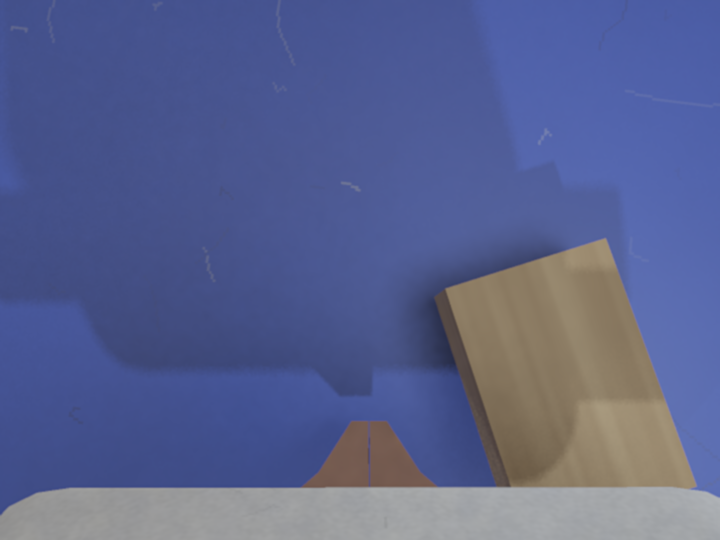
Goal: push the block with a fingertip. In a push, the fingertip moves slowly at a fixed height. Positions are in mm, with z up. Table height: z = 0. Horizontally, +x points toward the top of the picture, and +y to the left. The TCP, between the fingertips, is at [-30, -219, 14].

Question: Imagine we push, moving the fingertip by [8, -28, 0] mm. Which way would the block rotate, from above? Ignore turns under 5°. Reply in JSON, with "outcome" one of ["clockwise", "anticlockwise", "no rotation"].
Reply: {"outcome": "no rotation"}

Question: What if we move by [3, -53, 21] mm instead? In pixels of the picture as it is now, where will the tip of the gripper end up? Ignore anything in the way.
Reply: [697, 445]
